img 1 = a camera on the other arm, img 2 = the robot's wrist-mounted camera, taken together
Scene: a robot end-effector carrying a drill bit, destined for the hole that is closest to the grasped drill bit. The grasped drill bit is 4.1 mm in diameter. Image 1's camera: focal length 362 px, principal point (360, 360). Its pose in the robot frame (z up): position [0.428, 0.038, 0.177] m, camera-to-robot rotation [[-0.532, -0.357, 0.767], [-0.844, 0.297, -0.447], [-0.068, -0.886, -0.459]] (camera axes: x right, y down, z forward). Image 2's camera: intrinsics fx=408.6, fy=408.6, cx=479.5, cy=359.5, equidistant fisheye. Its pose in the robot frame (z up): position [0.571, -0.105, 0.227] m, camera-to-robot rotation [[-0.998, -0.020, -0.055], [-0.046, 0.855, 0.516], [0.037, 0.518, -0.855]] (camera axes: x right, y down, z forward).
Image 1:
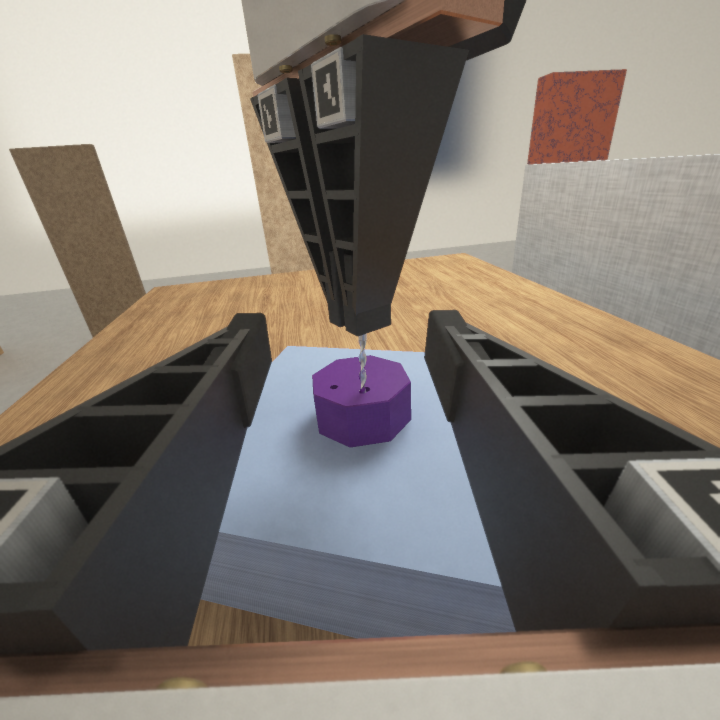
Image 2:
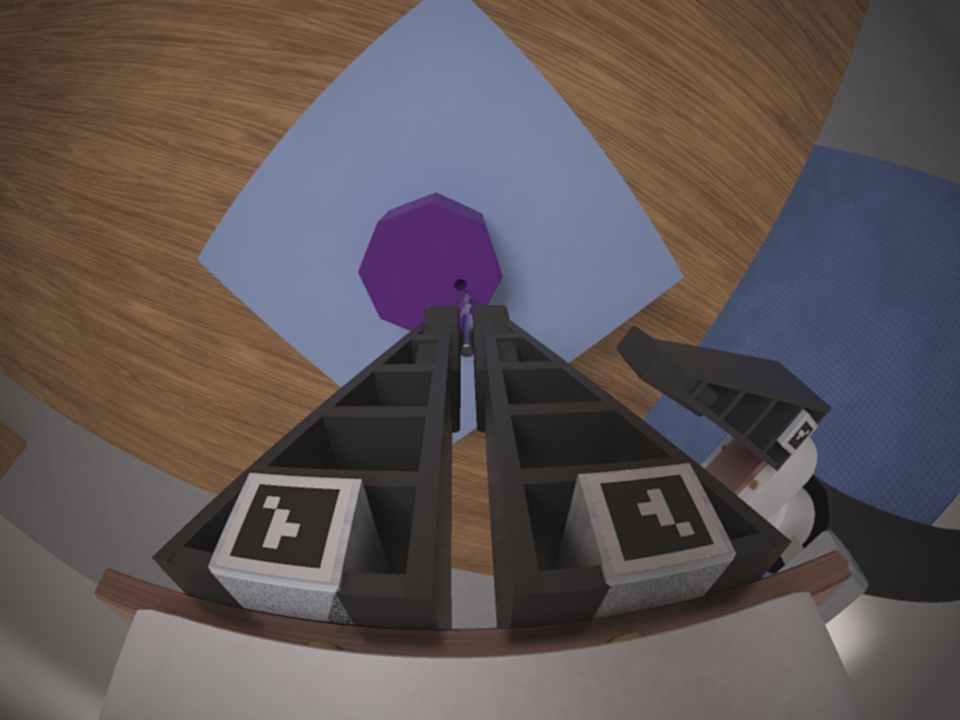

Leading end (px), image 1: (362, 392)
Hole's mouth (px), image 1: (365, 389)
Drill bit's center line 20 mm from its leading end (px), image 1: (362, 358)
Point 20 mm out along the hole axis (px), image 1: (362, 356)
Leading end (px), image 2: (465, 292)
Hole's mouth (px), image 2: (460, 285)
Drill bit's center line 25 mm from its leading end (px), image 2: (466, 314)
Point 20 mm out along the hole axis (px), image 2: (460, 305)
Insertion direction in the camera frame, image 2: [-0.04, -0.52, 0.85]
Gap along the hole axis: 0.3 mm
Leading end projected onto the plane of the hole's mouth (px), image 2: (465, 292)
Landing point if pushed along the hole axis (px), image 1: (362, 393)
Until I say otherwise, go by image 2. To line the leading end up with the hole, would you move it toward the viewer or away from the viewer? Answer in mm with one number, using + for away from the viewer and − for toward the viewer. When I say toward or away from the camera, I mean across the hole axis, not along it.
-3.1
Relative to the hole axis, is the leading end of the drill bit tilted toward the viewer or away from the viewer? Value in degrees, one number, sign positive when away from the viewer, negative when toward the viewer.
4
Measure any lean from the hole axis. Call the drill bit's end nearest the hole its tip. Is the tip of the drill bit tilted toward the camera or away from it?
away
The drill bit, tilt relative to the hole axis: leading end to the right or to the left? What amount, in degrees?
0°
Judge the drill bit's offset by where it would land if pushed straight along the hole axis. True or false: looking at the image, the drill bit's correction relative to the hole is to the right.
False
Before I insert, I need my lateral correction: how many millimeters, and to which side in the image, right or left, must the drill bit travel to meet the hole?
2.0 mm, left
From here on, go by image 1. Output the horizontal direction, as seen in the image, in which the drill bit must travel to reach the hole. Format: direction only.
right
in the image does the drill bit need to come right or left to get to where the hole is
right
